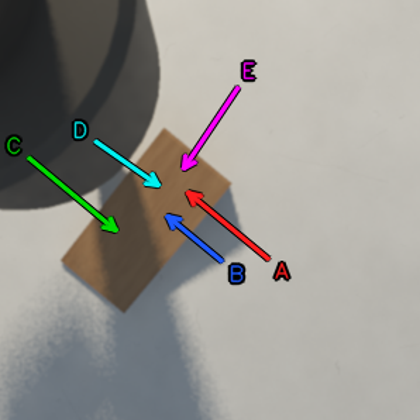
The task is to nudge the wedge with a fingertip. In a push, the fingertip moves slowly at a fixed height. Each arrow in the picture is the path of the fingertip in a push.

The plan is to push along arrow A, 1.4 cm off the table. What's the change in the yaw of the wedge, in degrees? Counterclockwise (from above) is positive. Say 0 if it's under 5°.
16
